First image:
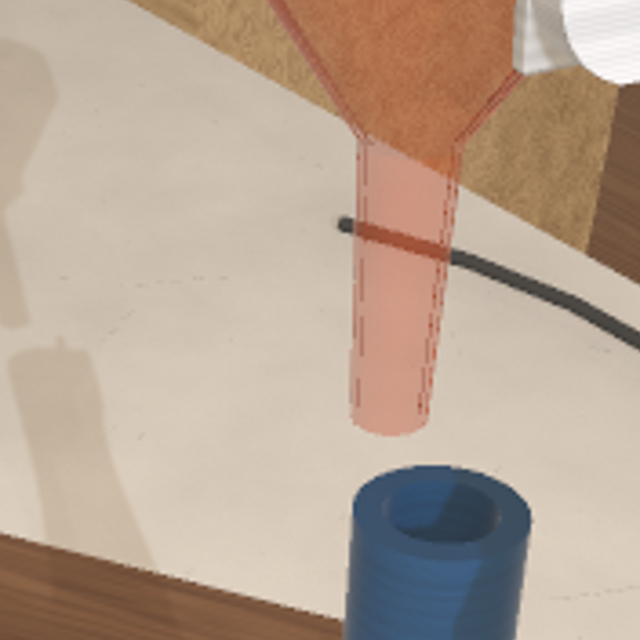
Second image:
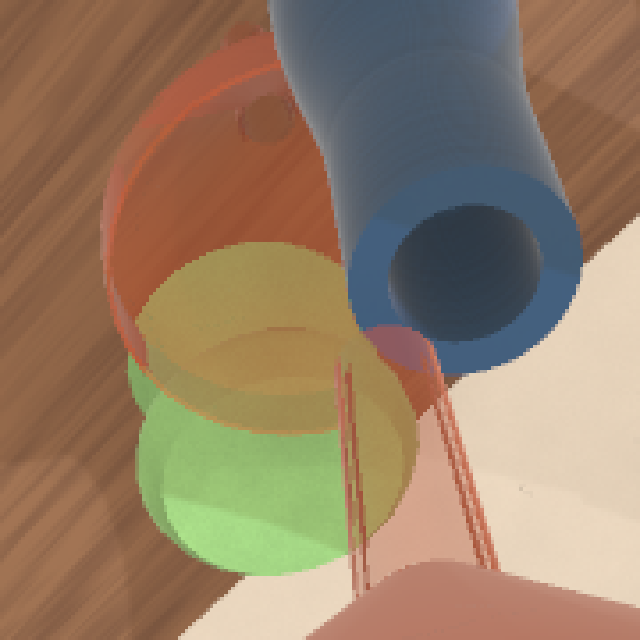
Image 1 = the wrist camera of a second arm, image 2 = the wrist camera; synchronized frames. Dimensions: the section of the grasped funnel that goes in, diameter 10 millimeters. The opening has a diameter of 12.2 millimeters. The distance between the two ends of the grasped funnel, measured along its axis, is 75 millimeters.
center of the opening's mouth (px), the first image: (441, 511)
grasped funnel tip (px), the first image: (388, 416)
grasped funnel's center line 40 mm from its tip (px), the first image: (420, 28)
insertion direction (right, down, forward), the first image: [0.00, 0.81, 0.58]
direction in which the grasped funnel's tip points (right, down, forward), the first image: [0.00, 0.81, 0.58]
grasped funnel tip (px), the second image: (385, 370)
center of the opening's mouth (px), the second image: (464, 275)
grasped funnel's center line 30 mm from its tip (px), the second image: (434, 624)
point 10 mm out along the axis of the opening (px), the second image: (482, 342)
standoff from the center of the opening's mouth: 8 mm
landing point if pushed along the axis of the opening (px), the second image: (375, 313)
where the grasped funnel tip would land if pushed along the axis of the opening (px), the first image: (383, 485)

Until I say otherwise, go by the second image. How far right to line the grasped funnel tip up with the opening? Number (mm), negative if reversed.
8

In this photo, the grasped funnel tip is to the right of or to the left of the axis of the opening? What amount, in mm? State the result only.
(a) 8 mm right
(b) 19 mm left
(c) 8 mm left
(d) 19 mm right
c

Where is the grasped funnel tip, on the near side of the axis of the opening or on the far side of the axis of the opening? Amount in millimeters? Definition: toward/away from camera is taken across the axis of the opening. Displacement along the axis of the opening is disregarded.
far side, 1 mm
